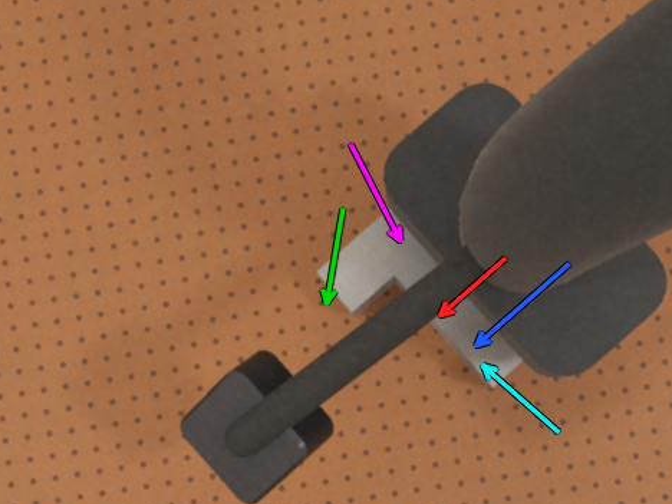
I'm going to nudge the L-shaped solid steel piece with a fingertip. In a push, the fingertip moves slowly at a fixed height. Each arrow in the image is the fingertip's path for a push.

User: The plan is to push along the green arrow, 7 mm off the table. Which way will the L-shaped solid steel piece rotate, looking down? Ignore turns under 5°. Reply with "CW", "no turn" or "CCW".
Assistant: CCW
